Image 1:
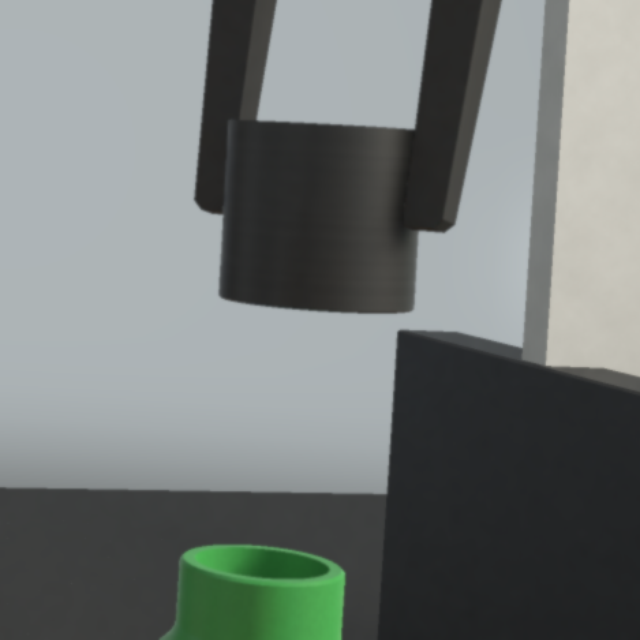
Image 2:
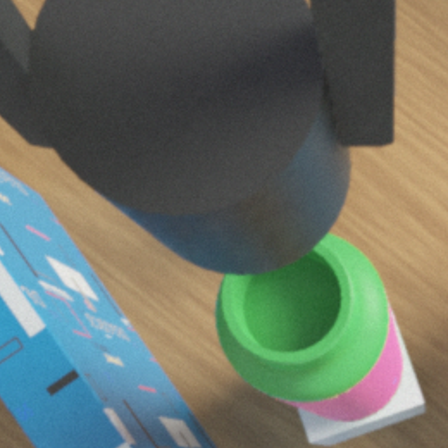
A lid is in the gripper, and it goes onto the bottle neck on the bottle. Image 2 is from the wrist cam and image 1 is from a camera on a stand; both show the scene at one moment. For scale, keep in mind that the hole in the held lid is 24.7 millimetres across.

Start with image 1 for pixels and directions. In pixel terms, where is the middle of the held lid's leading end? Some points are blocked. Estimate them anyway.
[315, 303]
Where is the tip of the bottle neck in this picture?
[262, 562]
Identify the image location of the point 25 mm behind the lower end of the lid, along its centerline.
[325, 133]
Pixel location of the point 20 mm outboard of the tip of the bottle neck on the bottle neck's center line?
[270, 423]
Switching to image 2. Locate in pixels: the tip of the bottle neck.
[286, 297]
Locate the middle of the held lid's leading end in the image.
[241, 165]
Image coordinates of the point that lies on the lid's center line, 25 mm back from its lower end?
[180, 74]
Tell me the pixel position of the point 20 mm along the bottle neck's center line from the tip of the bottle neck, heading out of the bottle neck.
[262, 270]
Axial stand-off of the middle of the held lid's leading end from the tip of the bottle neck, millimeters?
37.1 mm
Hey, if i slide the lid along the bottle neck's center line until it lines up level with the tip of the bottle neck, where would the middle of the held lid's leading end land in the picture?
[290, 243]
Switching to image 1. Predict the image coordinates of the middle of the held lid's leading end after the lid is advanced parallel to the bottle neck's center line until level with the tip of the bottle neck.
[299, 554]
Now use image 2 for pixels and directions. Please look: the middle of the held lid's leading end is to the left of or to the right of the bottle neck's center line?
Right
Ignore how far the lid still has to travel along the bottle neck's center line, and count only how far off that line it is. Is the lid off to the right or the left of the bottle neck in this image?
The right
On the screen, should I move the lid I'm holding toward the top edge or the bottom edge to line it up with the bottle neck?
bottom
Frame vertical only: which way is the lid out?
Toward the top
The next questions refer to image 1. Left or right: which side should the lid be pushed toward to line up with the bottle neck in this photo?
left
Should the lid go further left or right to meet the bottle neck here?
left
